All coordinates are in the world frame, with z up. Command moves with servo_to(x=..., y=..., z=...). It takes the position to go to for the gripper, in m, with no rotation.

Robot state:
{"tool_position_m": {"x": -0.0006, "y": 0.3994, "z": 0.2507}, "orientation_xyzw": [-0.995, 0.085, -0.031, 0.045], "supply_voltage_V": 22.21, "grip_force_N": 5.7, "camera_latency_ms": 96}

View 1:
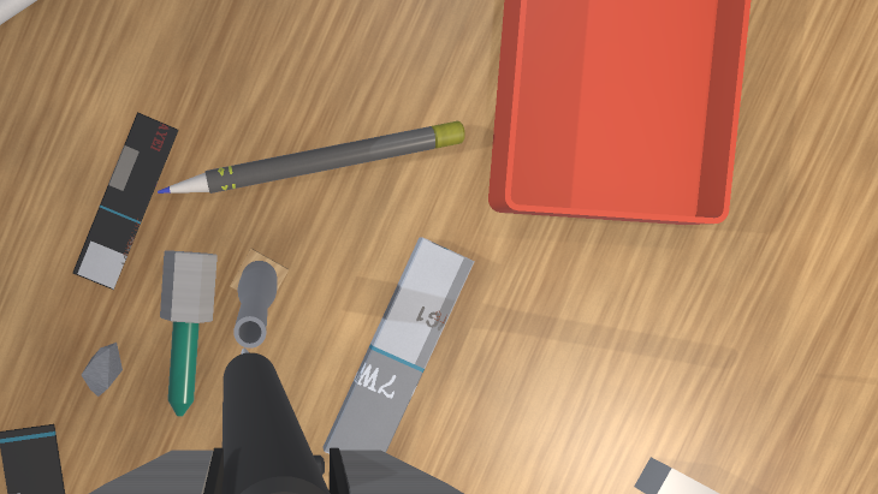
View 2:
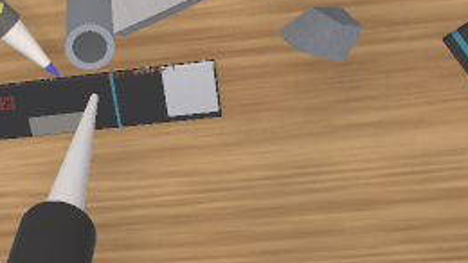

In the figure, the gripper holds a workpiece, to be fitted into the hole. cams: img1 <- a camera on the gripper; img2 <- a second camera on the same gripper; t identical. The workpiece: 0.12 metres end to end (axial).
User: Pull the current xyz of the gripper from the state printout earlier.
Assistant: {"x": -0.0006, "y": 0.3994, "z": 0.2507}
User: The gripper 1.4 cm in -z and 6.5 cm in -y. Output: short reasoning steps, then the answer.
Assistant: Now at {"x": -0.0006, "y": 0.3994, "z": 0.2507}
Move by {"x": 0.0000, "y": -0.0650, "z": -0.0140}
x: -0.0006 + 0.0000 = -0.0006
y: 0.3994 - 0.0650 = 0.3344
z: 0.2507 - 0.0140 = 0.2367
Answer: servo_to(x=-0.0006, y=0.3344, z=0.2367)
